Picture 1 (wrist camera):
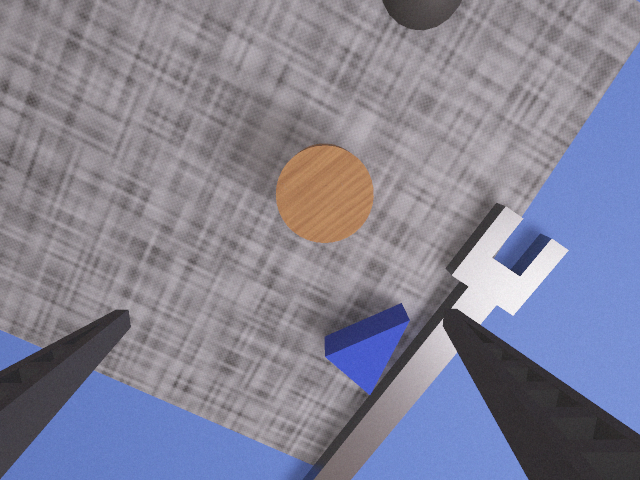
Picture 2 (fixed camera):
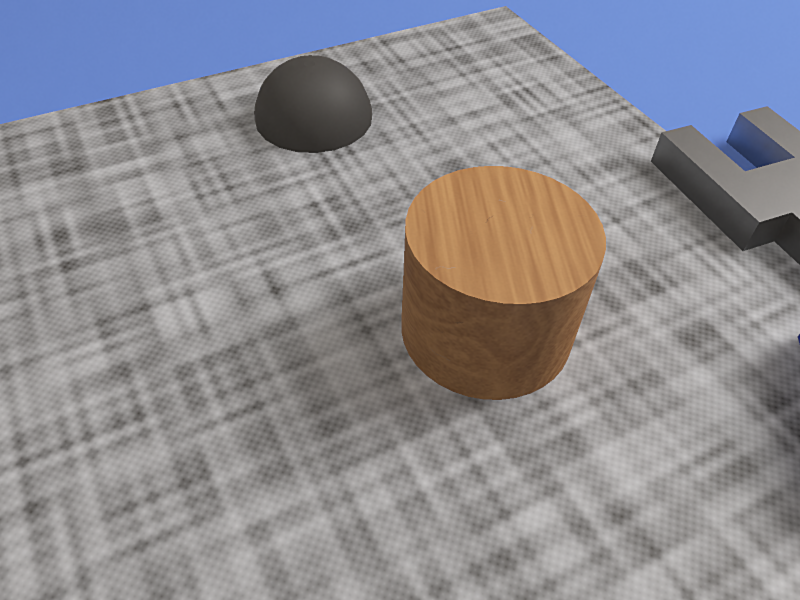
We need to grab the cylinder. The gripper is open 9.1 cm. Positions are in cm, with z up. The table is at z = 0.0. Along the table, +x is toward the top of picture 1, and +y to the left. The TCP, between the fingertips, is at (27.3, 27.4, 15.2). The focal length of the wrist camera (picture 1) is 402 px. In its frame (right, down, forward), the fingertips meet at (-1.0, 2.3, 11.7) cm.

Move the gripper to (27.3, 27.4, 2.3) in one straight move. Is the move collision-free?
Yes.

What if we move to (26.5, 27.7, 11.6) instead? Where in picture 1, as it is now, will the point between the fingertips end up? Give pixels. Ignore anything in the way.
(285, 294)

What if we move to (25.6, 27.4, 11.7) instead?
(294, 317)
